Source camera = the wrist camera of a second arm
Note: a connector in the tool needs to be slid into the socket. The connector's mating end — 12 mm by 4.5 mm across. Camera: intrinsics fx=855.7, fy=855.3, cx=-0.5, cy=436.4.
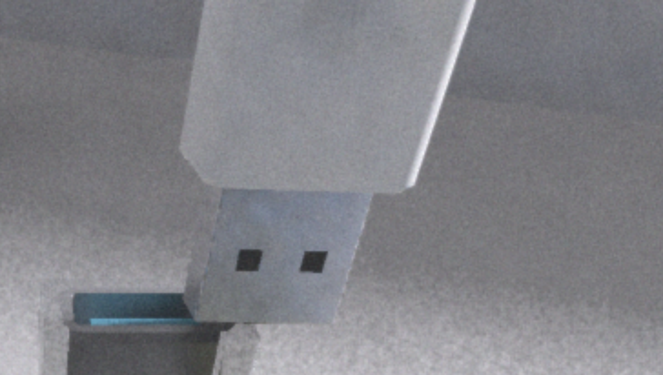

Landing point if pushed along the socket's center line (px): (254, 319)

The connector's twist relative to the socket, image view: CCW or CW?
CCW

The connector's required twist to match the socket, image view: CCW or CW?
CW
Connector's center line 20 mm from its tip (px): (318, 62)
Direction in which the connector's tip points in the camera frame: [-0.05, 0.82, 0.57]
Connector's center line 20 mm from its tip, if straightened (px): (312, 70)

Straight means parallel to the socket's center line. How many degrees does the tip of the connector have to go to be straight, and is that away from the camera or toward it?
7°, away from the camera

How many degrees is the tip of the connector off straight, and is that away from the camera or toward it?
7°, toward the camera
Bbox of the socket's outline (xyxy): [70, 293, 224, 325]
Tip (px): (256, 313)

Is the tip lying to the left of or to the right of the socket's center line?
Right

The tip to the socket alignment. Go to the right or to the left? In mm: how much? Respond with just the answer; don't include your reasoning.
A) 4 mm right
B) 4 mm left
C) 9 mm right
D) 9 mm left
D
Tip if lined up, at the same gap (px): (146, 302)
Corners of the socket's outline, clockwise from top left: (70, 293), (212, 293), (224, 325), (74, 325)
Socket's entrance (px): (145, 309)

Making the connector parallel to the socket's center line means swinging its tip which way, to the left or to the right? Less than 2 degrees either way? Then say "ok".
ok

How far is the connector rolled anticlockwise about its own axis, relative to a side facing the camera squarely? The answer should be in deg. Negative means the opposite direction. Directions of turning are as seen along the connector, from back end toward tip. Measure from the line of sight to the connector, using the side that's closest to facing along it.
23
